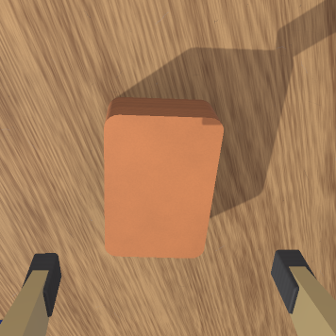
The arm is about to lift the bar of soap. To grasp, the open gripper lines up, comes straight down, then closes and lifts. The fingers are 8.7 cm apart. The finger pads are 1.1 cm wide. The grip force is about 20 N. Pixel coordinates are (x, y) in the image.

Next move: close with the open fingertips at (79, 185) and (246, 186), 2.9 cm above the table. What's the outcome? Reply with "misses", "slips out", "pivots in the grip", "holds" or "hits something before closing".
misses
